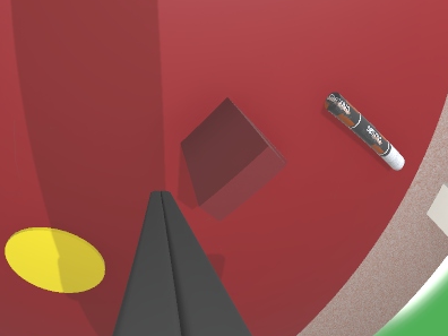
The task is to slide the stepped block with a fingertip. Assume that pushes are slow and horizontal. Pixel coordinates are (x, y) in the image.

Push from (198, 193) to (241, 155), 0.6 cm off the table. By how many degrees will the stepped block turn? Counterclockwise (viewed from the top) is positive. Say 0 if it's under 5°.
35
